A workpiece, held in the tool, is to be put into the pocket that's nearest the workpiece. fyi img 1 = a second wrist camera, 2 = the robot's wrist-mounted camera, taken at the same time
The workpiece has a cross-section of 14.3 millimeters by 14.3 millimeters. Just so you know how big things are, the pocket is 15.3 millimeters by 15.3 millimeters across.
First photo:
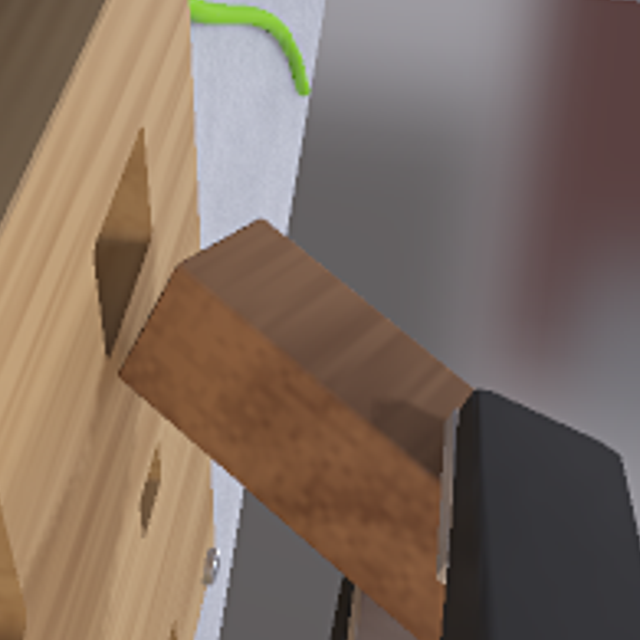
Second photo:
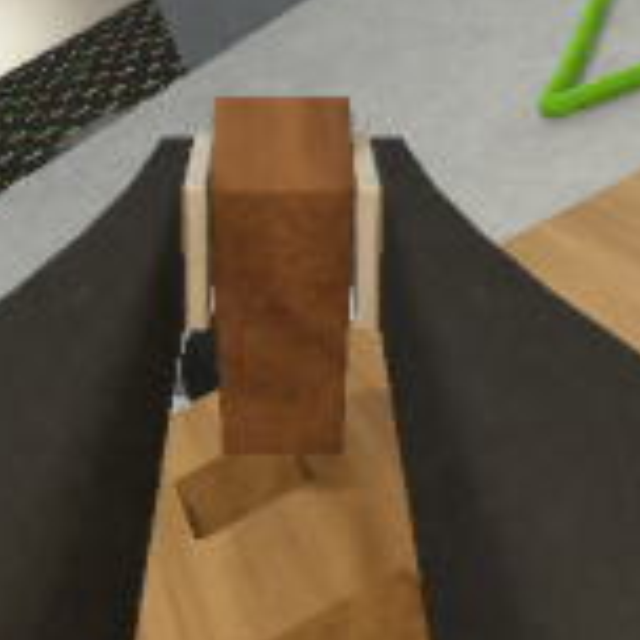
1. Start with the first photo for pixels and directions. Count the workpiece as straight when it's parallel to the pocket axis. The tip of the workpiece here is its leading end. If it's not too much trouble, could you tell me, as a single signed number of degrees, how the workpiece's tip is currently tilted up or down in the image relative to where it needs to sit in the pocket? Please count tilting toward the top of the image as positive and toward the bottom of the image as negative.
+31°

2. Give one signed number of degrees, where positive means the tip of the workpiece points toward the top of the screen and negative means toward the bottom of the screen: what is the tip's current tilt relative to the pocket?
31

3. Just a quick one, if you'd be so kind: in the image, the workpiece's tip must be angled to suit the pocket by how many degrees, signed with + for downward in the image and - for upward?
+31°

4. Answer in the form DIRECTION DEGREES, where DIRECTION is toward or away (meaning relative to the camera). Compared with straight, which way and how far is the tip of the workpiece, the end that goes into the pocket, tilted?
away 9

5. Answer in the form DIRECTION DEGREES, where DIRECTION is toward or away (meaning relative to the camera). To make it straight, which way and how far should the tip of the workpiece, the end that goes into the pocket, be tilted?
toward 9

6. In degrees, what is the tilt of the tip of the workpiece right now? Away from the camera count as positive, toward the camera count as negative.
+9°

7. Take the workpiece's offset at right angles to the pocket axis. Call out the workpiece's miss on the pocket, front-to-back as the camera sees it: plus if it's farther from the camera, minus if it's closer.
+7.5 mm

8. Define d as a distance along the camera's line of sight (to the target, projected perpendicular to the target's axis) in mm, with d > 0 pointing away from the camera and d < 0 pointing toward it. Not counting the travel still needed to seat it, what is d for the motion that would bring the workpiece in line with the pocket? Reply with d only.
-7.5

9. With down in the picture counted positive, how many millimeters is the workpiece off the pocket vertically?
3.8 mm

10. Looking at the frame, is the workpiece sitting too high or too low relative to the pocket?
Too low
